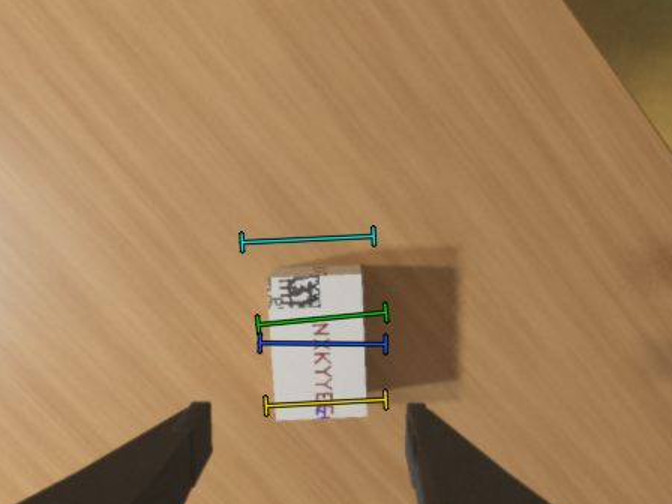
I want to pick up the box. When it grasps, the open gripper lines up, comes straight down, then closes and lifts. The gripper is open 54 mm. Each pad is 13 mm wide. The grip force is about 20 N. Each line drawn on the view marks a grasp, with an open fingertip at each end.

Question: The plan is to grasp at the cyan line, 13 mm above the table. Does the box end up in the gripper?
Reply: No
